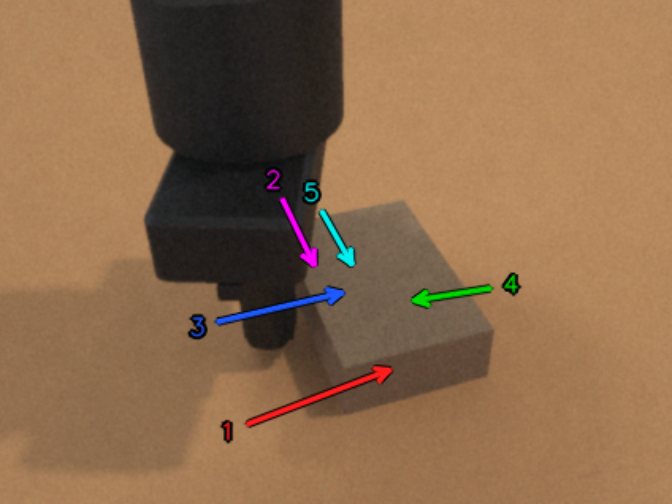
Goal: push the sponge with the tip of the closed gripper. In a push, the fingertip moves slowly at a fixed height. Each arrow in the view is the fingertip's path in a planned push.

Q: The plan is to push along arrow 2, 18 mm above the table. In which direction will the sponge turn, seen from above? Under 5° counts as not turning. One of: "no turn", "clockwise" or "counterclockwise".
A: counterclockwise
